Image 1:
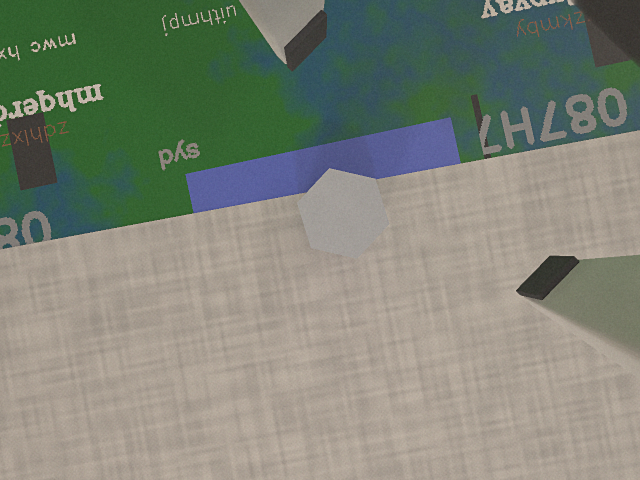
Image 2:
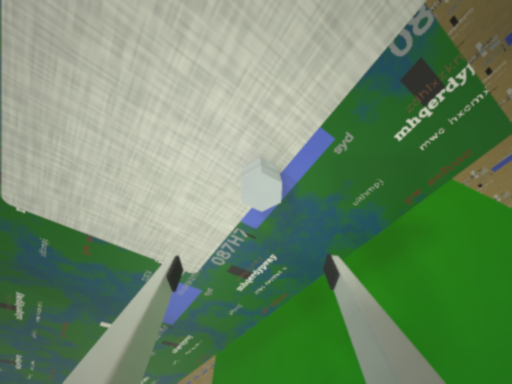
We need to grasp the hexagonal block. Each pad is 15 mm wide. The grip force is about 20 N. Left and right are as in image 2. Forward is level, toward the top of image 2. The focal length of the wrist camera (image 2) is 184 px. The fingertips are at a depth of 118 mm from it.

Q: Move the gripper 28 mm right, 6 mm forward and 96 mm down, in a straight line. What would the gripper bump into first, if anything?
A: The table

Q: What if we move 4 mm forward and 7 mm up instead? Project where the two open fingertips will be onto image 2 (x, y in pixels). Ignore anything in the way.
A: (176, 267) and (329, 266)

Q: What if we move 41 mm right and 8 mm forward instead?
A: (245, 252) and (392, 251)
